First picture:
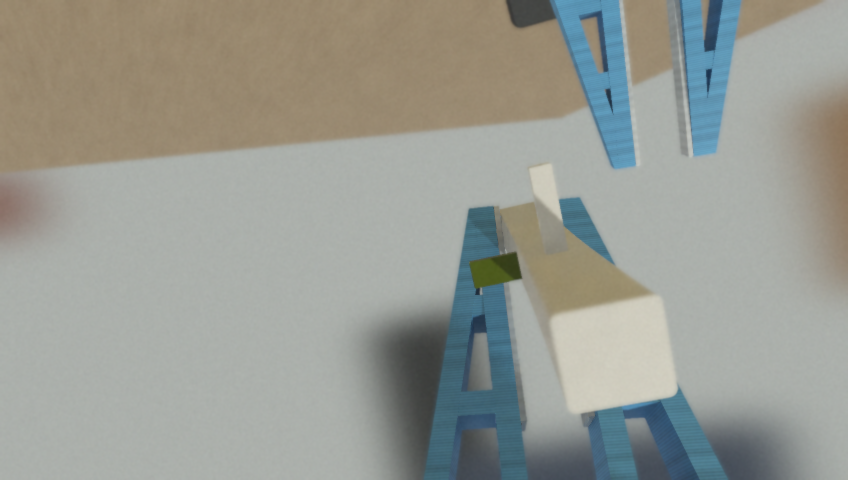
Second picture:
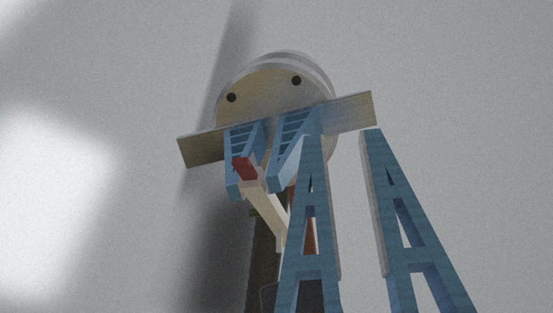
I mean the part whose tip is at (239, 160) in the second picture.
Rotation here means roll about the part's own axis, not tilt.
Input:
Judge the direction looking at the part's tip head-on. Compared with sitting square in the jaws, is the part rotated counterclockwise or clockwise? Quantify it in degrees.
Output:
Clockwise, 6.9°
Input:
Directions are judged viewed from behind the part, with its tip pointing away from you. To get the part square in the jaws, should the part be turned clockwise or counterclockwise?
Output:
Clockwise
